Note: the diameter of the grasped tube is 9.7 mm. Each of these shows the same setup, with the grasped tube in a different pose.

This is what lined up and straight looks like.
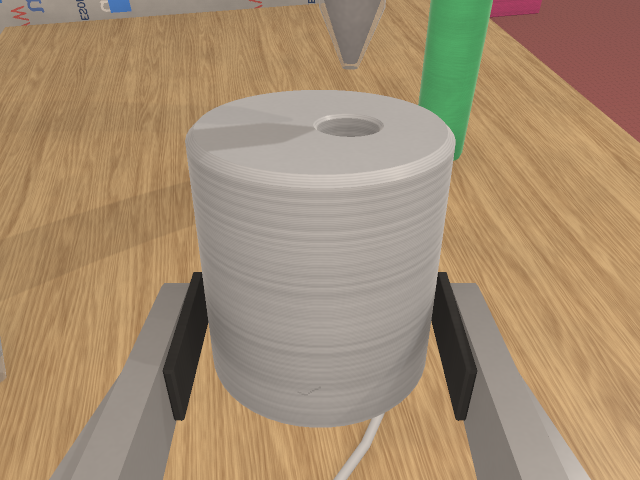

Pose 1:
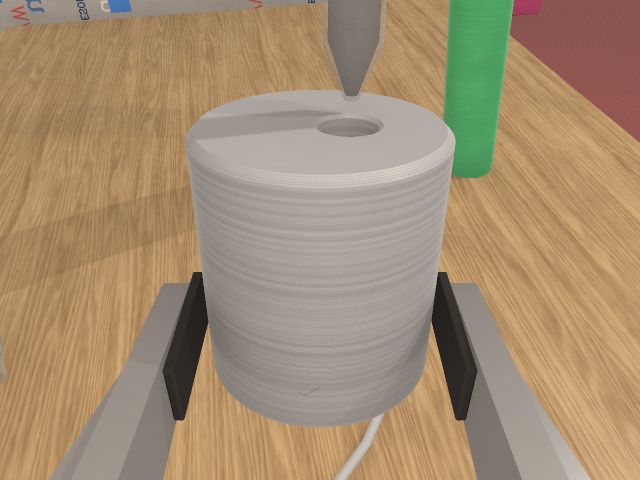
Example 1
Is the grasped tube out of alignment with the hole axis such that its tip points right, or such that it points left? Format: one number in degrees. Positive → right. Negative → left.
0
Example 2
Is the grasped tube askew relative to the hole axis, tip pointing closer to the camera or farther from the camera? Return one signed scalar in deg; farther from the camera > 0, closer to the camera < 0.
0
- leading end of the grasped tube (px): (351, 99)
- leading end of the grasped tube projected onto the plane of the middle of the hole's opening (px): (350, 114)

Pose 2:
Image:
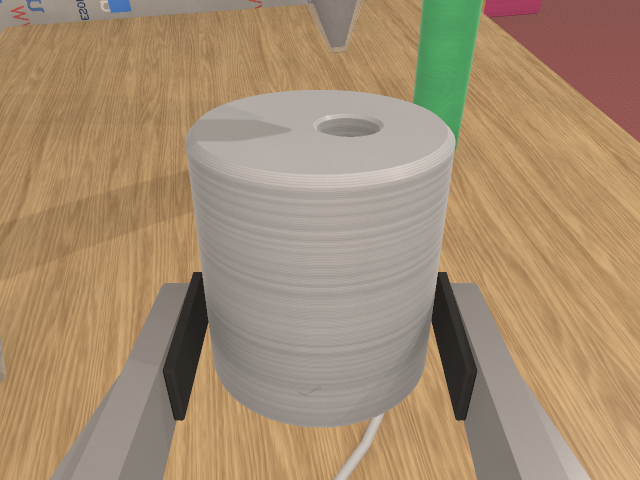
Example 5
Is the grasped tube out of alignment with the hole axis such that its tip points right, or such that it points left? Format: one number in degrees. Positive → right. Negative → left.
5
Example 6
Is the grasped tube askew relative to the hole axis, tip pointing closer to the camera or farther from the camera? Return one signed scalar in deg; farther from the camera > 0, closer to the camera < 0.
-14
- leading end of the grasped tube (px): (338, 52)
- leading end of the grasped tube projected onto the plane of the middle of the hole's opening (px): (336, 124)

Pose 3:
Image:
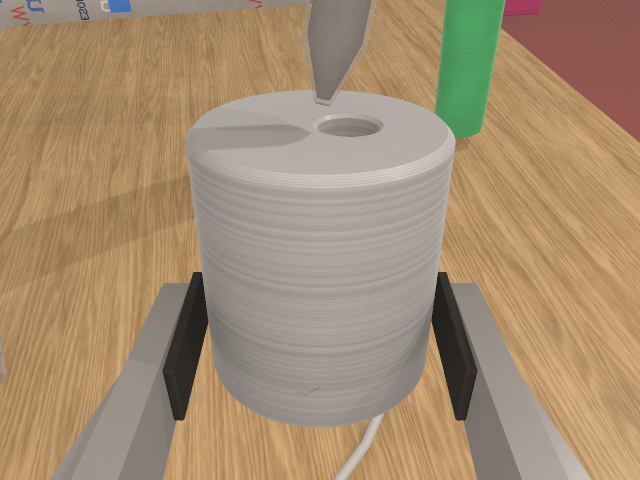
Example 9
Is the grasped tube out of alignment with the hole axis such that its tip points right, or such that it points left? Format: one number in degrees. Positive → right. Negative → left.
-10
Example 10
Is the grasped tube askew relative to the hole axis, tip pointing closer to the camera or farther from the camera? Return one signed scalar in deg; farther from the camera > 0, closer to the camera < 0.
-9
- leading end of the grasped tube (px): (322, 104)
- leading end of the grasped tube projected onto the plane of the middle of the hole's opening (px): (322, 131)

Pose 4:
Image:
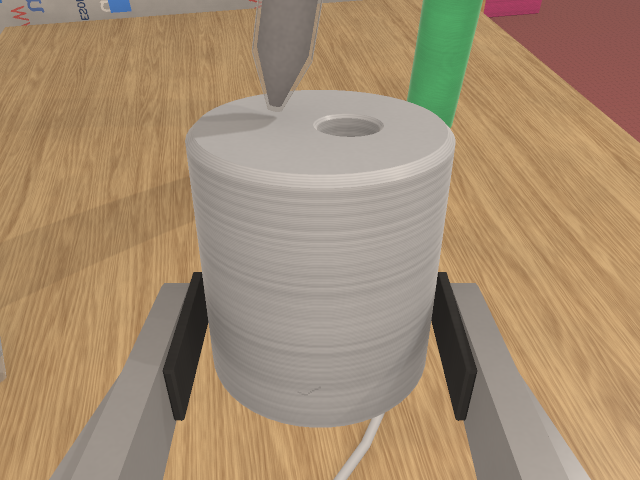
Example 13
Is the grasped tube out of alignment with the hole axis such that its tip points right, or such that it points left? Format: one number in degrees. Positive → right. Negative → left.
-10
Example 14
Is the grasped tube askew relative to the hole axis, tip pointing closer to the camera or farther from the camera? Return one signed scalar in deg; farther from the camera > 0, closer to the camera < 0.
0
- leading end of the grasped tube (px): (274, 109)
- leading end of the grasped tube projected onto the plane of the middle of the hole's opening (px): (275, 117)

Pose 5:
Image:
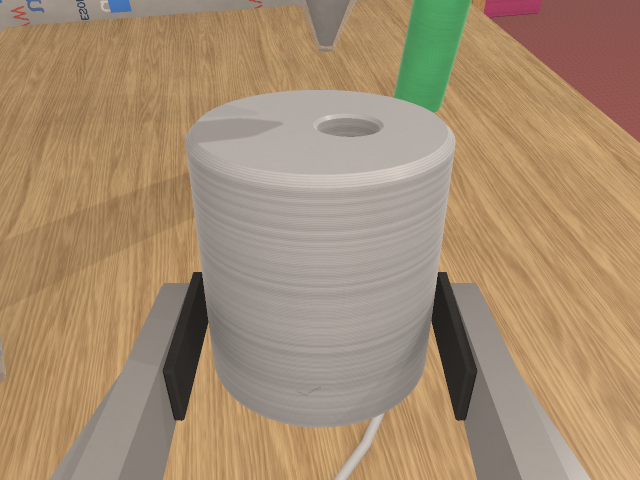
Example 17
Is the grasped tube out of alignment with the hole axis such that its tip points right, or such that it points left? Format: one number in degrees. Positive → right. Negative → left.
-2
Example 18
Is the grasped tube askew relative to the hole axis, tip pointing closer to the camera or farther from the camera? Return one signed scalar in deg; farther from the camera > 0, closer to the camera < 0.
0
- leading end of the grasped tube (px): (325, 50)
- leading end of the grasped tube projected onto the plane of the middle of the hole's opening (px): (325, 118)

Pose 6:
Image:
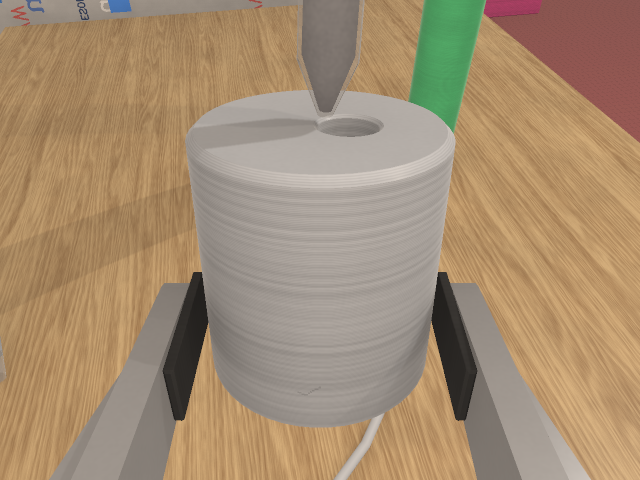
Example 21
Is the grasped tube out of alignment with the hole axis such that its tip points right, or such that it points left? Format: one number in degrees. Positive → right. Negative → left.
-3
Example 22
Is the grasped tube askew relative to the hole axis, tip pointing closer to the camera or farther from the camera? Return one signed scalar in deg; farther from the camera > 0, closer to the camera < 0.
2
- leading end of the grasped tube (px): (325, 115)
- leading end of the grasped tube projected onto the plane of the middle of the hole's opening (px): (325, 122)
